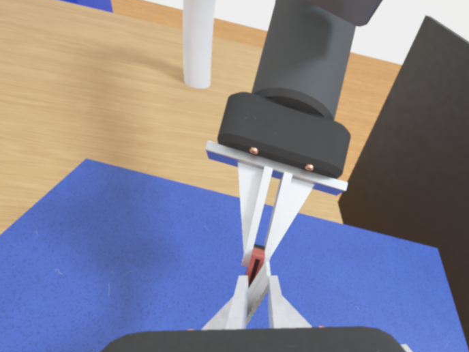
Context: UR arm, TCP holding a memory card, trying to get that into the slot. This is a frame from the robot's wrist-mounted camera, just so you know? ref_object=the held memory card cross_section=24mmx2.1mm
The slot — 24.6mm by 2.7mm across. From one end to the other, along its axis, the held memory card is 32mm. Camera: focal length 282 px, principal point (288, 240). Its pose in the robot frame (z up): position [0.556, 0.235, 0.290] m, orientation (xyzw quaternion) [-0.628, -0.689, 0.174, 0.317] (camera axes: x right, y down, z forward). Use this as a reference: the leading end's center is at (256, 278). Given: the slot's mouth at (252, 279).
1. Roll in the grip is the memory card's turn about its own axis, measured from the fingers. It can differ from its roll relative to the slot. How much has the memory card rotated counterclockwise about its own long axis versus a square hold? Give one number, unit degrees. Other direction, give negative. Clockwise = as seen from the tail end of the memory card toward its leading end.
-30
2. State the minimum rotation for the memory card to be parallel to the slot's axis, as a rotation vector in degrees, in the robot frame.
[0, 0, 0]
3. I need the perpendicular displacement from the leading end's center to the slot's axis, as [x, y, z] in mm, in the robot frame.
[0.7, -2.3, -1.1]
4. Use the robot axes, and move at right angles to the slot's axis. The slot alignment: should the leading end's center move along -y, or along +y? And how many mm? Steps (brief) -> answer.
Move right ≈ -2.5 mm, along [-0.04, 0.99, 0.10]
Move farther from the camera ≈ 1.1 mm, along [0.56, 0.11, -0.82]
y: -2.5 × 0.99 + 1.1 × 0.11 = -2.4 mm
=> -y, 2.4 mm
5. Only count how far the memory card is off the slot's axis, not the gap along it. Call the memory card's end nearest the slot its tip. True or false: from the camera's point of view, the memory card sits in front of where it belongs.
True
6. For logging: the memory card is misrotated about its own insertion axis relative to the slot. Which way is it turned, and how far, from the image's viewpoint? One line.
clockwise 16 degrees
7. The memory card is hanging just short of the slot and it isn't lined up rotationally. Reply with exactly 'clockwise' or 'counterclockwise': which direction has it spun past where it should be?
clockwise
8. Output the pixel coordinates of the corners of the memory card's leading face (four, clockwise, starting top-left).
(265, 260), (269, 262), (247, 296), (244, 294)
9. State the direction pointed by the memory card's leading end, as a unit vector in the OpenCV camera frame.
[-0.10, -0.26, 0.96]
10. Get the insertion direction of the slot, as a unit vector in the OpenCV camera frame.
[-0.09, -0.26, 0.96]
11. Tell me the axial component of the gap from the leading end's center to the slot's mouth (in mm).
0.8 mm
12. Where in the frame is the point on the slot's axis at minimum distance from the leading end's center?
(252, 280)
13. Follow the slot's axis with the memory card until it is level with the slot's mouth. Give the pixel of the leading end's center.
(256, 278)
